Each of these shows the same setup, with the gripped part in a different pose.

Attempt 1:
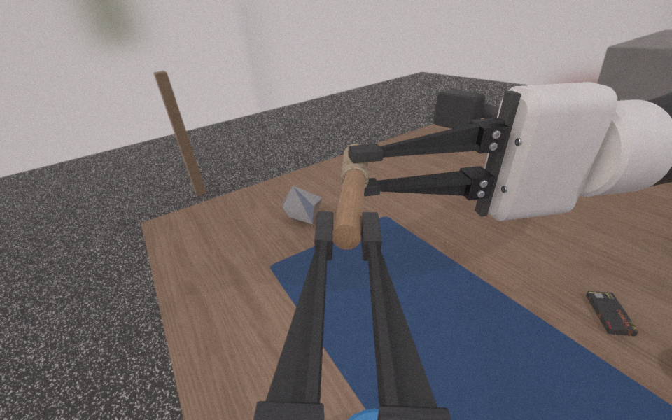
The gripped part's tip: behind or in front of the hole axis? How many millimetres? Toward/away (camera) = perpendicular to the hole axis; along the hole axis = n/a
In front, 2.3 mm
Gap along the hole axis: 3.6 mm

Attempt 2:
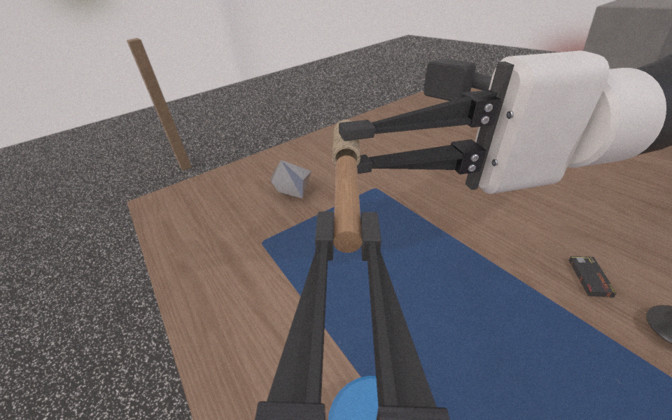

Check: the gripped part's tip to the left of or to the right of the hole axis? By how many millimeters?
0.0 mm

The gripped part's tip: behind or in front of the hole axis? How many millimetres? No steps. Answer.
Behind, 0.4 mm
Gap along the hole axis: 7.1 mm

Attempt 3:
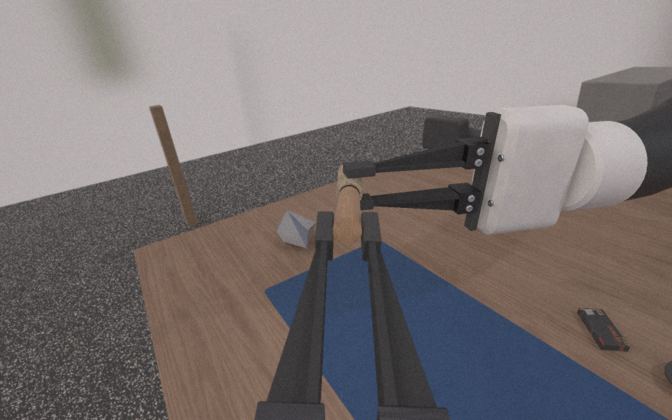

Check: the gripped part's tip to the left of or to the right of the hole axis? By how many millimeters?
Left, 0.2 mm

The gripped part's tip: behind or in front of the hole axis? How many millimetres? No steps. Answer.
In front, 3.5 mm
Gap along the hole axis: 10.8 mm
